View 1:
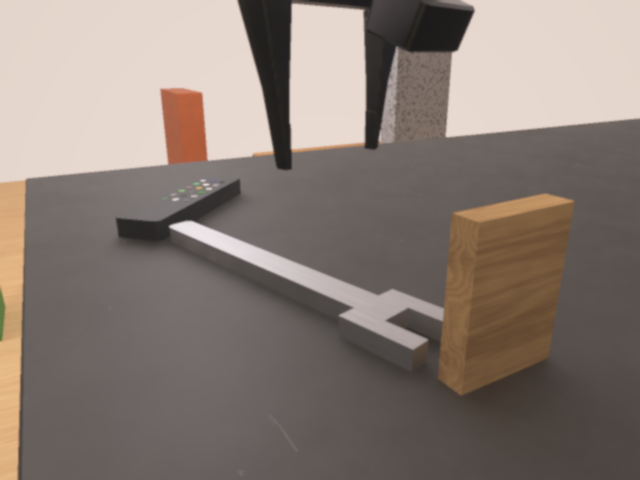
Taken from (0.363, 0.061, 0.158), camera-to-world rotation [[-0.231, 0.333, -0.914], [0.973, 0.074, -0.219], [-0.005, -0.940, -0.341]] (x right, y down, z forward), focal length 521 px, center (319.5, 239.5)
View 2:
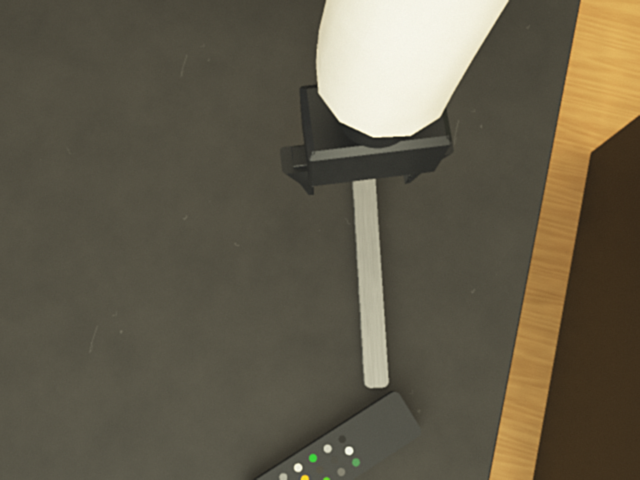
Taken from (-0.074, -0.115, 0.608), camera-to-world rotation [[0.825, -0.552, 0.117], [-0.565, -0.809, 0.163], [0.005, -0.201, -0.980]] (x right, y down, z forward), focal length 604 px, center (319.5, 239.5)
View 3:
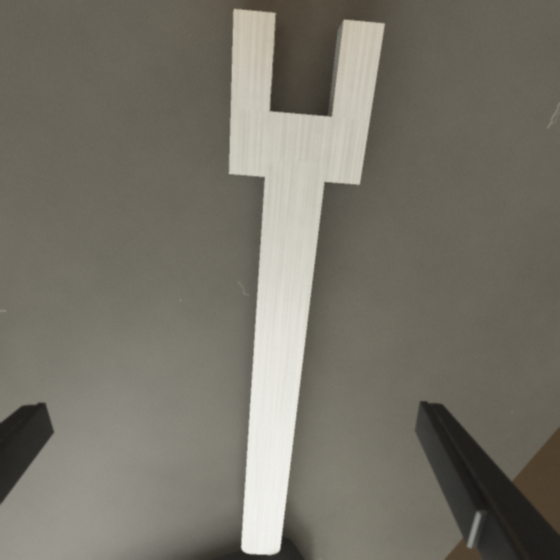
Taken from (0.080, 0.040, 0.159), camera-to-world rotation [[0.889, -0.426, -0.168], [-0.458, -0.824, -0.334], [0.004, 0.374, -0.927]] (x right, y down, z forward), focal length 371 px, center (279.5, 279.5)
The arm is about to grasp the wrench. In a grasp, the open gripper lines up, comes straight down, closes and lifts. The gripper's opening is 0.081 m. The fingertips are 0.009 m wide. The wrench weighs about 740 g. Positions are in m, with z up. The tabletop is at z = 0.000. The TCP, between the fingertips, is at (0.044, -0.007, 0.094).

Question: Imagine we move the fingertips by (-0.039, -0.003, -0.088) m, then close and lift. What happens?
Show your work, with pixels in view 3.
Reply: Open fingertips: (97, 315) and (273, 314)
Their height above the table: 0.006 m
Way in: a finger hits the wrench at (273, 329).
Answer: A finger hits the wrench on the way in.
